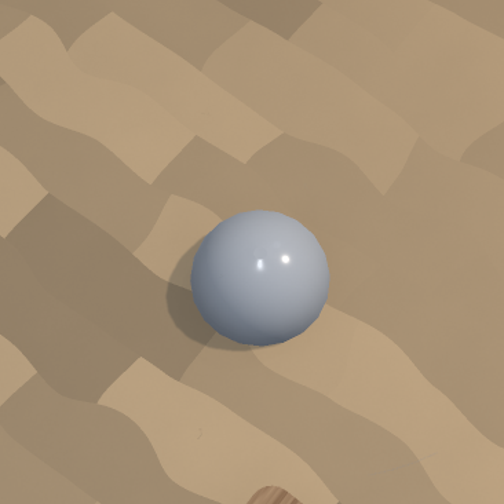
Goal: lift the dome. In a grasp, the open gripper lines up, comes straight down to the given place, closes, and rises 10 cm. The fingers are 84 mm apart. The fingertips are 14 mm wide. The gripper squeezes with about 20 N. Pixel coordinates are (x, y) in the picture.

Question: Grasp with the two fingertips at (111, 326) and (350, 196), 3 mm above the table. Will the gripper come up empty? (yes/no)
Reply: no
